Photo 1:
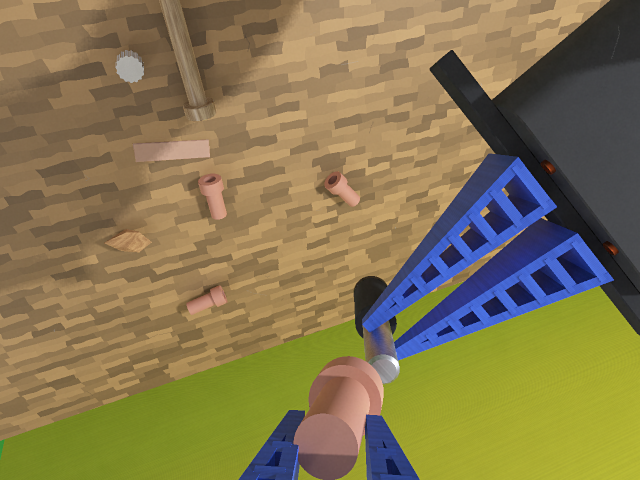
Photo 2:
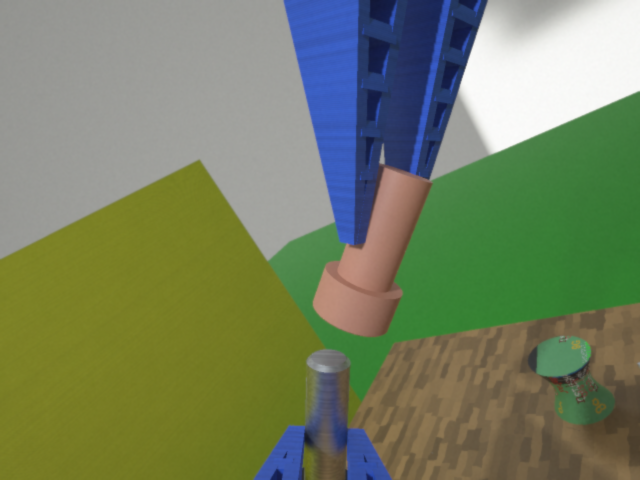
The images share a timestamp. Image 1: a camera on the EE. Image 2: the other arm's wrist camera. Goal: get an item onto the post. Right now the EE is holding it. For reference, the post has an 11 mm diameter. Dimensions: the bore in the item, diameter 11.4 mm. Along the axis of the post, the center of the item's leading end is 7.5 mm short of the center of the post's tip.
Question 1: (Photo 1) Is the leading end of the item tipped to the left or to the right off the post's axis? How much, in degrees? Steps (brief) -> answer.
Leading end at [349, 390]
30 mm back along its center line: [333, 428]
If it were straight, that would be at [350, 459]
The difference has a component of 14.3 px to the left
At about 4.04 px/mm, that's 14.3 / 4.04 = 3.5 mm
Its back end leans asin(3.5 / 30) = 7° that way, so its leading end points to the right
Answer: right, 7°
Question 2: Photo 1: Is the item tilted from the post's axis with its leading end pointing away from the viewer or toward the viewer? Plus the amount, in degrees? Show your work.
Leading end at [349, 390]
30 mm back along its center line: [333, 428]
If it were straight, that would be at [350, 459]
The difference has a component of 28.0 px toward the viewer
At about 3.49 px/mm, that's 28.0 / 3.49 = 8.0 mm
Its back end leans asin(8.0 / 30) = 15° that way, so its leading end points away from the viewer
Answer: away, 15°
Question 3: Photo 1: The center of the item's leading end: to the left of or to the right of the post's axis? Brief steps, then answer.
Leading end at [349, 390], post at [383, 371]
Gap along the axis ≈ 7.5 mm
Pushed straight on, it lands at [349, 377]
Its miss has a component of 34.1 px to the left
Scale that way ≈ 3.04 px/mm
Offset = 34.1 / 3.04 = 11.2 mm
Answer: left
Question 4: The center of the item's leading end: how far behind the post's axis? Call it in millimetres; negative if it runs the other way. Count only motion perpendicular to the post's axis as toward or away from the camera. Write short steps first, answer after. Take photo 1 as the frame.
Photo 1: leading end at [349, 390], post at [383, 371]
Photo 2: leading end at [350, 315], post at [328, 357]
Let g be the gap along the axis, d the offset away from photo 1's camera, and s the offset to the right in photo 1
s ≈ -11.2 mm
In photo 1 it looks 4.4 mm out along the axis: 0.51 g + 0.86 d + 0.06 s = 4.4
In photo 2 it looks 11.2 mm out along the axis: 0.89 g + 0.27 d - 0.37 s = 11.2
Solving: g = 7.5 mm, d = 1.5 mm
Answer: 1.5
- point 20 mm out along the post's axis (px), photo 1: [388, 408]
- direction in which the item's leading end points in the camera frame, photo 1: [0.20, 0.02, 0.98]
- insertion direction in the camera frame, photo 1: [0.06, -0.24, 0.97]
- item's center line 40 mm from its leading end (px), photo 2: [403, 173]
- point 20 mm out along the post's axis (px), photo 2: [331, 281]
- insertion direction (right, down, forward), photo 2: [-0.03, 0.98, 0.21]
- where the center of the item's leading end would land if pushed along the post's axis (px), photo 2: [349, 341]
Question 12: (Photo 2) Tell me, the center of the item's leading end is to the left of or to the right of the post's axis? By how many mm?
right, 5.1 mm
